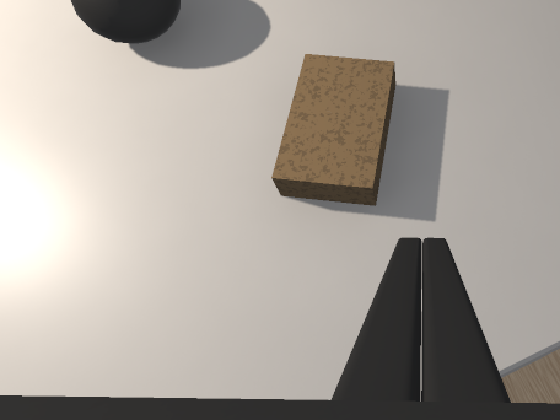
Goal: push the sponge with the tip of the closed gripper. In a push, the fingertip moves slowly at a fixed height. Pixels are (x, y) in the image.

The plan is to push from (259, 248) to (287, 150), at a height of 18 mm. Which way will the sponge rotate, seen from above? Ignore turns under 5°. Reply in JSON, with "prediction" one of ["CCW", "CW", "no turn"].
{"prediction": "CW"}
